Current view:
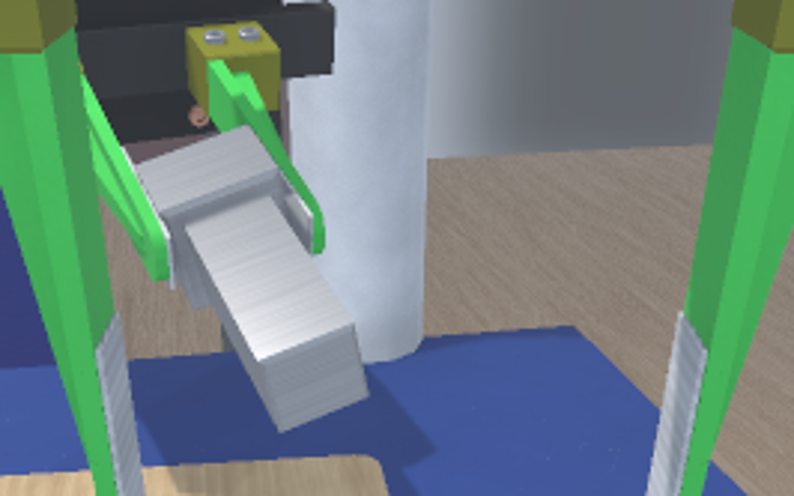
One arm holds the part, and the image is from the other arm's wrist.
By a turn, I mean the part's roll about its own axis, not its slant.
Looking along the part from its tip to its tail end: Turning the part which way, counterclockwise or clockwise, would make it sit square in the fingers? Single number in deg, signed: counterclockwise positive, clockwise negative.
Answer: -13

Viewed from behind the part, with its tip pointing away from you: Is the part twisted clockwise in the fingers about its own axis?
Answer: yes
